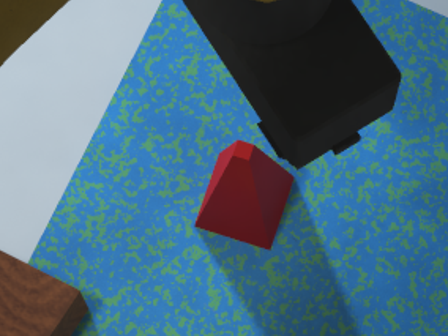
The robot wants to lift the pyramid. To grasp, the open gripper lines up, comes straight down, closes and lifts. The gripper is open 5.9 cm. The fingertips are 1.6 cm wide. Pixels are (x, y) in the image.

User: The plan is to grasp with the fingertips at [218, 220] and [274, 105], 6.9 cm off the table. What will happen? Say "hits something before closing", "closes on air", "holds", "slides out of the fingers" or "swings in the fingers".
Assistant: holds
